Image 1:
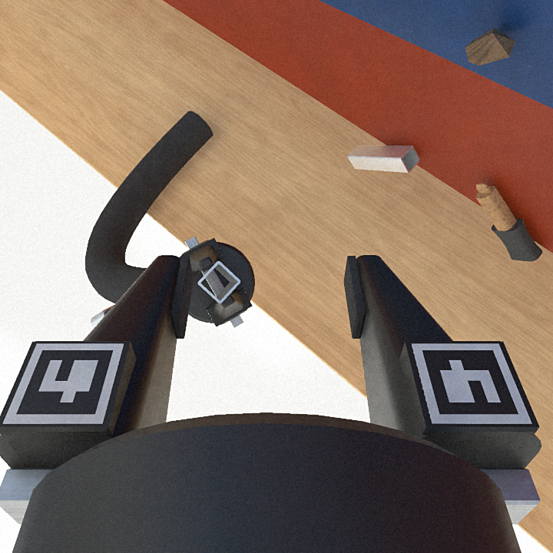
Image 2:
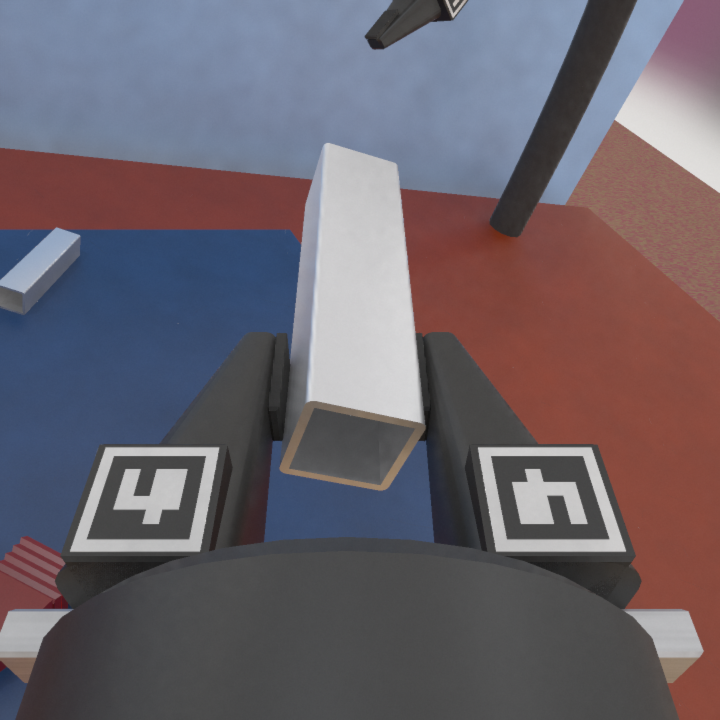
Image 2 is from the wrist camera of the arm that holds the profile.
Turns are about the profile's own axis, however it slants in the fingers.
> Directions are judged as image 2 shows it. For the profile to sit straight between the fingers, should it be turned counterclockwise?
yes

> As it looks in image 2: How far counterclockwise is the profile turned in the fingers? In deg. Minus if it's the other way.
-18

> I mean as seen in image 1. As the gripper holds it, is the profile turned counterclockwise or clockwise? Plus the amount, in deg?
counterclockwise, 18°
